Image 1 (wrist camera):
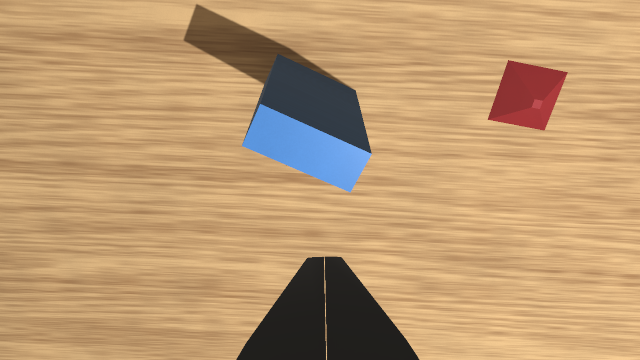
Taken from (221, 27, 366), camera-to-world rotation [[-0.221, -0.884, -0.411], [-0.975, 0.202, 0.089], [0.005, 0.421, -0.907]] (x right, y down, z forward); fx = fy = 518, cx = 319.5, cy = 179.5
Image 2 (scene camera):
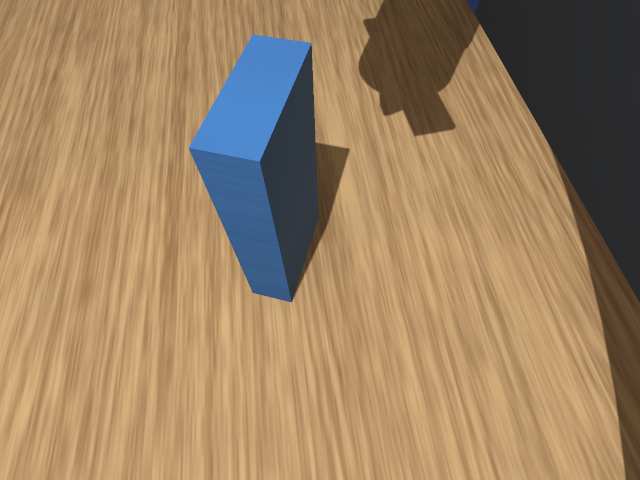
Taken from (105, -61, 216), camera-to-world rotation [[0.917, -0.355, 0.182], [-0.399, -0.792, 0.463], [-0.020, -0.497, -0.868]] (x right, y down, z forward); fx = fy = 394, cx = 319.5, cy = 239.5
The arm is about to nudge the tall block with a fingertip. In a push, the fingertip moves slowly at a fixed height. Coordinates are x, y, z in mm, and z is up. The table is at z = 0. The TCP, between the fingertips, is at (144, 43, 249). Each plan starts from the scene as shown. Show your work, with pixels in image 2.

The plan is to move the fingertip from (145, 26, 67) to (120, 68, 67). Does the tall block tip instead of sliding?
Center of mass: (275, 194)
Path: (330, 219) to (248, 171)
The push is 67 mm up, and the edge of the base is 14 mm past the center of mass.
Tipping takes table friction over about 0.2, and most tables have more.
Answer: Yes

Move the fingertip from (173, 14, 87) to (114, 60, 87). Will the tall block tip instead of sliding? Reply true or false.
Center of mass: (275, 194)
Path: (407, 192) to (234, 159)
The push is 87 mm up, and the edge of the base is 12 mm past the center of mass.
Tipping takes table friction over about 0.1, and most tables have more.
Answer: true
